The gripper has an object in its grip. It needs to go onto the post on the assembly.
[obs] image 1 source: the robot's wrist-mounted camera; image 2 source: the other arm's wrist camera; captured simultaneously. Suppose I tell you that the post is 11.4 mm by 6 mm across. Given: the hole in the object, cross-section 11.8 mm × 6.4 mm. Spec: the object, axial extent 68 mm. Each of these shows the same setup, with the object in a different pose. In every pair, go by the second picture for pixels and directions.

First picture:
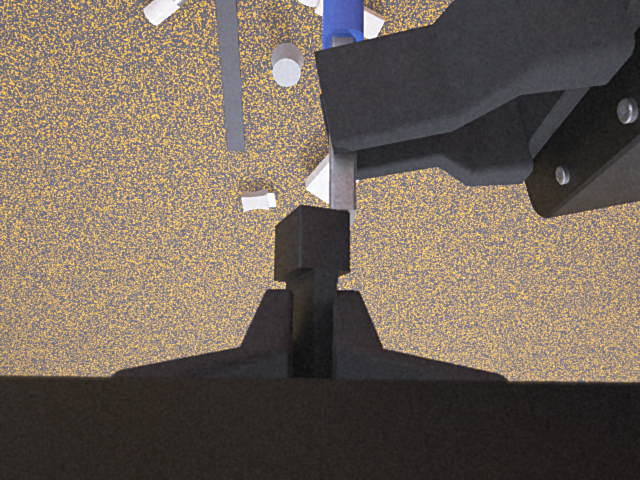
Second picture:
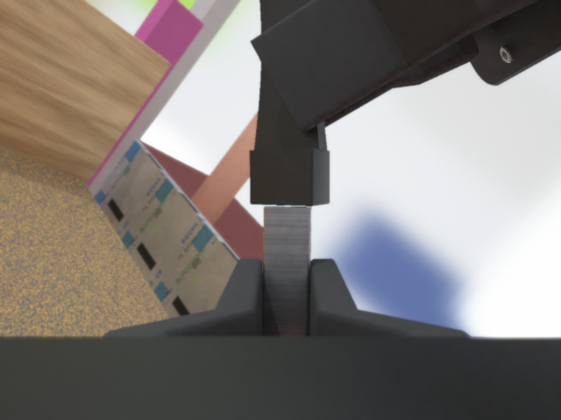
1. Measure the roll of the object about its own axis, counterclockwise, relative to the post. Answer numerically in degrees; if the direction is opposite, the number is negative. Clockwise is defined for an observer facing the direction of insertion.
-22
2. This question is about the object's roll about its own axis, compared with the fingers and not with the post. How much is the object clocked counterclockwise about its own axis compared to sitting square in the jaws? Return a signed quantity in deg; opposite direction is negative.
-22
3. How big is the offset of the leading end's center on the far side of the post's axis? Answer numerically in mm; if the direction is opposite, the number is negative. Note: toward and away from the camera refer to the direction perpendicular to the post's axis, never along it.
7.2
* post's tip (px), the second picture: (288, 207)
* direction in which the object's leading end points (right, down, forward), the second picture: [0.00, 1.00, 0.10]

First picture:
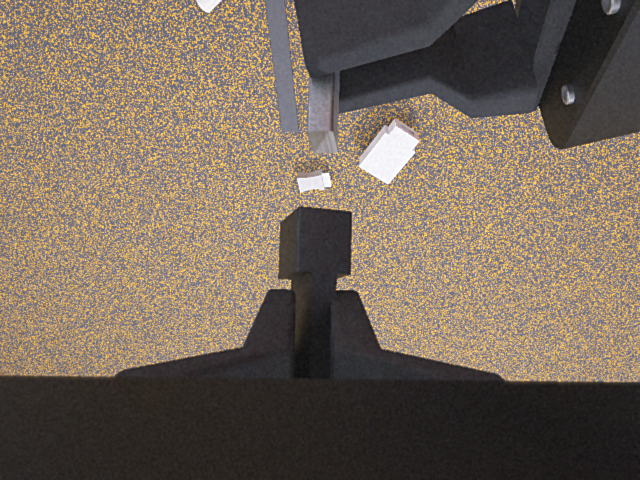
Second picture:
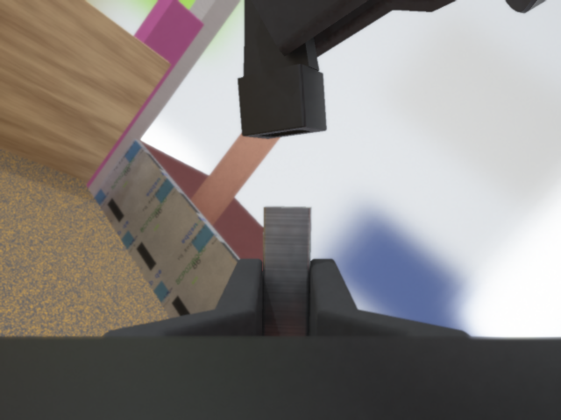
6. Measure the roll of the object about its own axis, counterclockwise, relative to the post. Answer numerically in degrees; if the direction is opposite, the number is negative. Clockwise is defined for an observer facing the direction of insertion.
-25
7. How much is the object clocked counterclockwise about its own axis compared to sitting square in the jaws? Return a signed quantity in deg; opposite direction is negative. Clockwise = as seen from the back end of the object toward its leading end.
-16
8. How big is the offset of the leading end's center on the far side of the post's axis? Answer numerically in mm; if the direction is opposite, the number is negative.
1.6
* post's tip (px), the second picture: (288, 207)
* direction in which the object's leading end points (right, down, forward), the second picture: [0.07, 0.99, 0.07]
